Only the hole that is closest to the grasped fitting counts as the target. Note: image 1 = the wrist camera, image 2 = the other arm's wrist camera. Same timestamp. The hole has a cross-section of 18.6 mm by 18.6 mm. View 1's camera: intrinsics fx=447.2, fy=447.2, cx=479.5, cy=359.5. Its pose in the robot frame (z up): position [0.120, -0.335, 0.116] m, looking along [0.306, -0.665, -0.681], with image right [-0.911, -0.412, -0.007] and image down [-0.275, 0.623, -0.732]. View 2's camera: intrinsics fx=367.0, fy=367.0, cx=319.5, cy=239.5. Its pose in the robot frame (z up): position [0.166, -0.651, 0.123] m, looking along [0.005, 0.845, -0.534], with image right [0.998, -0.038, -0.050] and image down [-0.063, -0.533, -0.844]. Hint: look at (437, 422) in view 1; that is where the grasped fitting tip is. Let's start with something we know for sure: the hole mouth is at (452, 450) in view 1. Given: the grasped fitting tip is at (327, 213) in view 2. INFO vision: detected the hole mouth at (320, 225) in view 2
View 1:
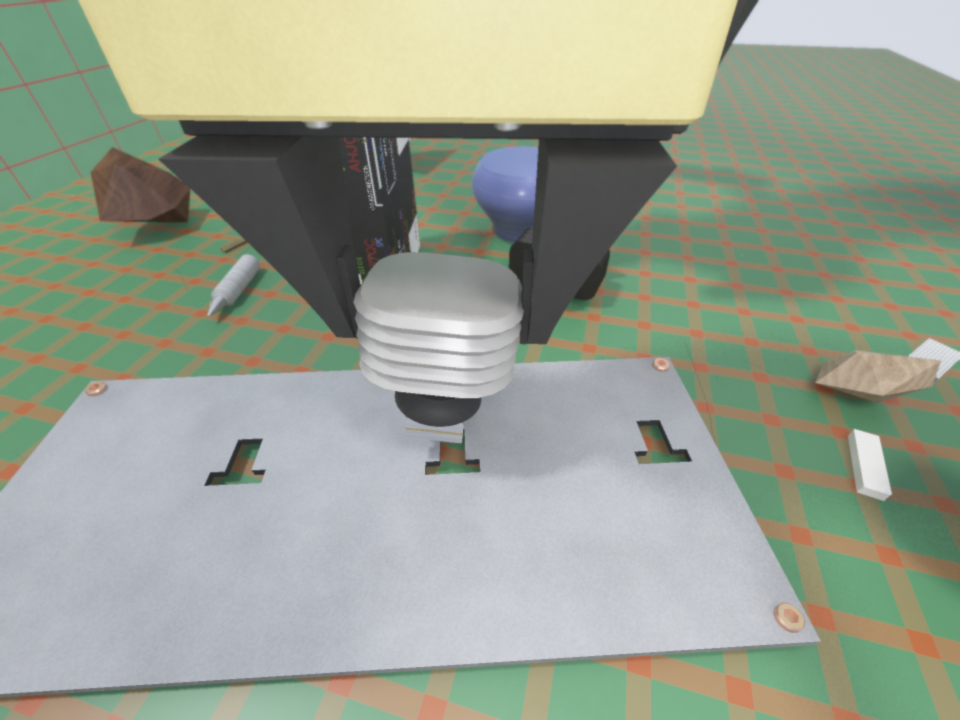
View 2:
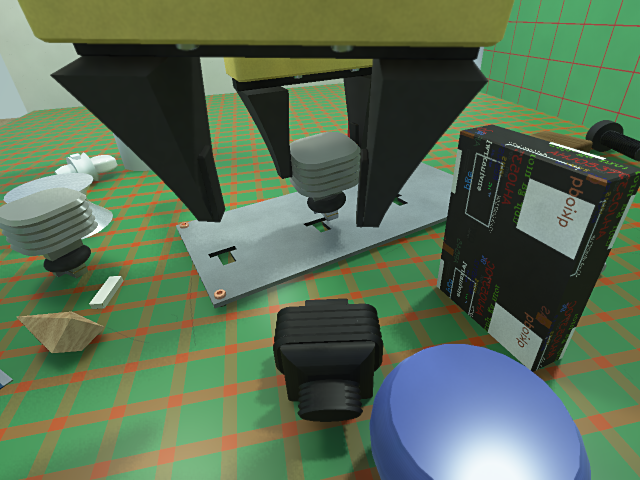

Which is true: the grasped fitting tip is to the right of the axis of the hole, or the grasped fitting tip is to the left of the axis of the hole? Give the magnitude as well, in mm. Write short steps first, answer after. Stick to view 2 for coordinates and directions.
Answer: Bottom at (327, 213), hole at (320, 225)
Gap along the axis ≈ 10.6 mm
Pushed straight in, it lands at (328, 226)
Its miss has a component of 8.3 px to the right
Scale that way ≈ 1.35 px/mm
Offset = 8.3 / 1.35 = 6.1 mm
Answer: 6.1 mm right
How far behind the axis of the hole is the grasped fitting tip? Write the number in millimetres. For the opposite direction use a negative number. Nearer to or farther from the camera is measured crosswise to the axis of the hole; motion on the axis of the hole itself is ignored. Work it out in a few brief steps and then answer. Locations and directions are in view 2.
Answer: View 2: bottom at (327, 213), hole at (320, 225)
View 1: bottom at (437, 422), hole at (452, 450)
Let g be the gap along the axis, d the offset away from view 2's camera, and s the offset to the right in view 2
s ≈ 6.1 mm
In view 2 it looks 8.3 mm out along the axis: 0.87 g + 0.5 d - 0.01 s = 8.3
In view 1 it looks 10.0 mm out along the axis: 0.59 g - 0.69 d + 0.43 s = 10.0
Solving: g = 10.6 mm, d = -1.7 mm
Answer: -1.7
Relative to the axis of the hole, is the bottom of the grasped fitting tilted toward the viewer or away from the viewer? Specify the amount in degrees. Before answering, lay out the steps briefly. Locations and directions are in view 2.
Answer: If it were straight, the grasped fitting would be seen about 62° from end-on
It's seen about 54° from end-on
Its top leans 62 - 54 = 8° toward the viewer, so its bottom points away from the viewer
Answer: 8 deg away
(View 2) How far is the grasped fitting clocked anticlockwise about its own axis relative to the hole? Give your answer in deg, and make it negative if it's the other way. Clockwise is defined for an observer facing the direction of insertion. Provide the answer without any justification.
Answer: -6
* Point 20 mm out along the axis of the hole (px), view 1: (449, 413)
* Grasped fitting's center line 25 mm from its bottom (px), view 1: (439, 363)
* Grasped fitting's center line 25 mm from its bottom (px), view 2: (325, 183)
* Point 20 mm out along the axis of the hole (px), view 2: (318, 201)
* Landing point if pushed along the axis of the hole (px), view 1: (439, 441)
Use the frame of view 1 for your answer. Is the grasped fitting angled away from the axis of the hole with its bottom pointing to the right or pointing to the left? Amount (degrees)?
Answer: 6 deg left
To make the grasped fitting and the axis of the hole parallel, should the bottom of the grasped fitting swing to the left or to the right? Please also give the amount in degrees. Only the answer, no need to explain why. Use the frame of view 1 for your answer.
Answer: 6 deg right
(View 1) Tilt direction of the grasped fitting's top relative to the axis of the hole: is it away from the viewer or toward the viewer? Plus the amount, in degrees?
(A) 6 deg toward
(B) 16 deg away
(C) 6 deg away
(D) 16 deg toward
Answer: C
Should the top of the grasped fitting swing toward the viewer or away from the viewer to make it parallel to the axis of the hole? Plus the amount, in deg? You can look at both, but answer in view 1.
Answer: 6 deg toward
